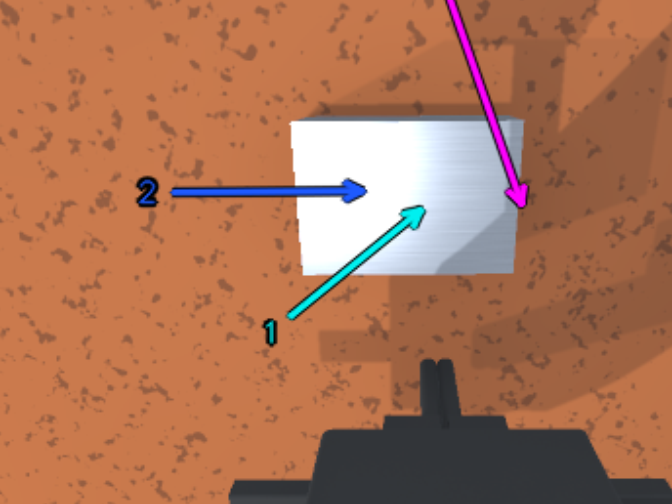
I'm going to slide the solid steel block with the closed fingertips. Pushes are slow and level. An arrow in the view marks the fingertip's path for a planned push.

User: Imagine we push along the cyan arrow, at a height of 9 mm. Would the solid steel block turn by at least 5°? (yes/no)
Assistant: no
